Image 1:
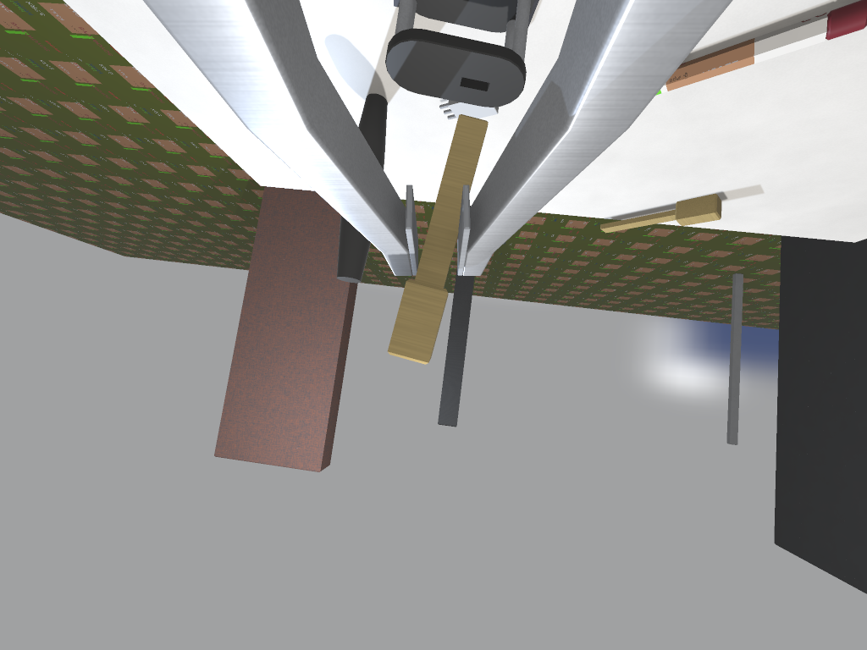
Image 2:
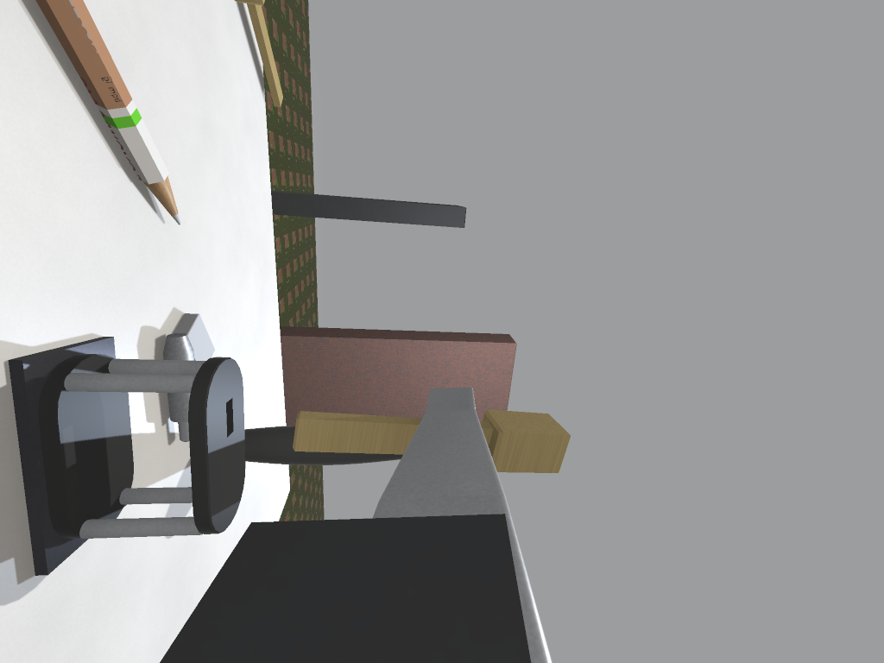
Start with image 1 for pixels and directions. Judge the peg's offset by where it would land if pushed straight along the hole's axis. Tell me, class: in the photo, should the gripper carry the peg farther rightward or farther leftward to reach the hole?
It should carry it farther leftward.
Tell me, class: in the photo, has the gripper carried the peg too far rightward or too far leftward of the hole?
It has carried it too far rightward.
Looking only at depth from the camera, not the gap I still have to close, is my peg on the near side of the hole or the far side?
It's on the near side.
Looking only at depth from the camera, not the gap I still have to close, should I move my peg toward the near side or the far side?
Toward the far side.
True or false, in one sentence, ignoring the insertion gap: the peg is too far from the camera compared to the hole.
False, it is not too far from the camera.
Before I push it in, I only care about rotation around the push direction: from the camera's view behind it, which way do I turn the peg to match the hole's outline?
Clockwise
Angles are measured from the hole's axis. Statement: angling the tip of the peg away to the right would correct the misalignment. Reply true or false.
false
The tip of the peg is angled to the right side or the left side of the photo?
It is angled to the right side.
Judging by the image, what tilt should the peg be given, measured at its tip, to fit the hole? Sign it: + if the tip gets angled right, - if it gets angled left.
-8.2°
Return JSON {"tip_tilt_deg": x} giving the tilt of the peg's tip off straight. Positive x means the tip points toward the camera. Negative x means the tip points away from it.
{"tip_tilt_deg": 8.8}
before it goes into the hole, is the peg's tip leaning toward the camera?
yes
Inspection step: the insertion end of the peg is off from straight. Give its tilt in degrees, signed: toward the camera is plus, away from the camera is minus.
8.8°
